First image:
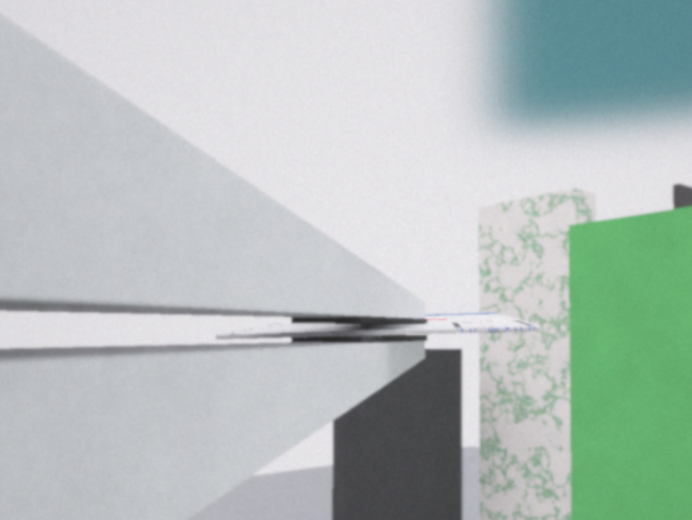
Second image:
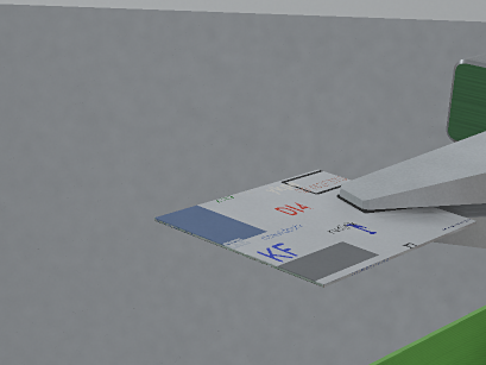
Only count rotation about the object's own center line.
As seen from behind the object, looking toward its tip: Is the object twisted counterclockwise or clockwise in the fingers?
Counterclockwise

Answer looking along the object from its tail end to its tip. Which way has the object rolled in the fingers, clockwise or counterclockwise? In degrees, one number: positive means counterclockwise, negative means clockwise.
2

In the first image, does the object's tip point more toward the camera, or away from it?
Away
